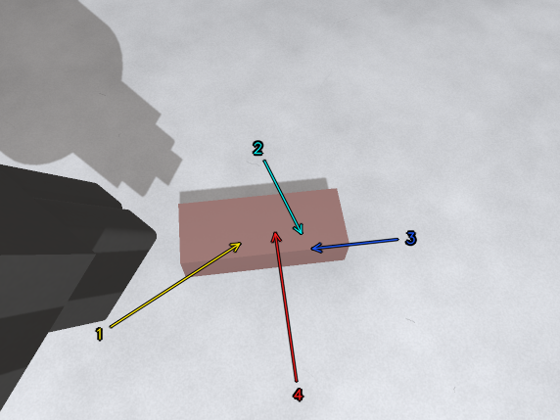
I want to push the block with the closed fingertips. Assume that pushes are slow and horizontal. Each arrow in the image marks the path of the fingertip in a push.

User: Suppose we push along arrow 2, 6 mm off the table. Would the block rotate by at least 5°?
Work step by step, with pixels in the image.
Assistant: The push goes from (264, 160) to (301, 233).
In the image, it goes mostly down.
The center of mass is at (262, 232).
The push's line passes right of the center of mass.
Pushing down, right of the center of mass, turns it clockwise.
Answer: Yes.
